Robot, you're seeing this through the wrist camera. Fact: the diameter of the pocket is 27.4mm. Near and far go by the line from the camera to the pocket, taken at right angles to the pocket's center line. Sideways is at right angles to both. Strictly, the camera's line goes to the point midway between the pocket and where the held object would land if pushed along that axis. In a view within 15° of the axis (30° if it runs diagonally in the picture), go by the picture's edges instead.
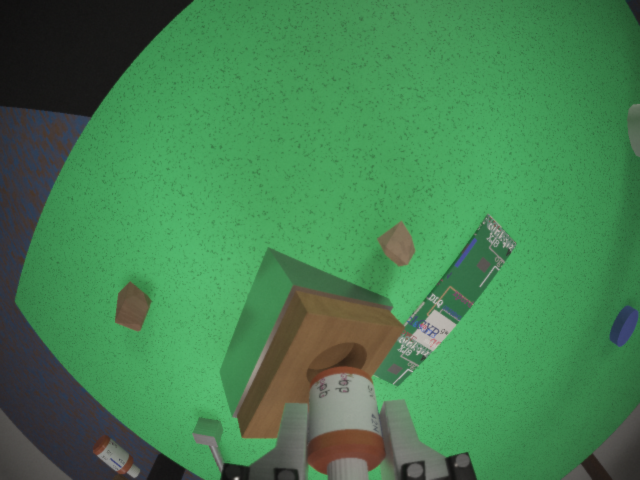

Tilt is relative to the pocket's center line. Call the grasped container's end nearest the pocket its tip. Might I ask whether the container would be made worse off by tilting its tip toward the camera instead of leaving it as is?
No
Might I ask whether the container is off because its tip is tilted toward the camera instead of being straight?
No
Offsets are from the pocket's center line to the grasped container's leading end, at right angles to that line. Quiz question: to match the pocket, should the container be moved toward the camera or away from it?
Toward it
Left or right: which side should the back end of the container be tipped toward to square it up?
Right
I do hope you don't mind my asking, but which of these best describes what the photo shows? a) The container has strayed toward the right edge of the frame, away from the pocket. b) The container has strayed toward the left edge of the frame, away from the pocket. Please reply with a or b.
b
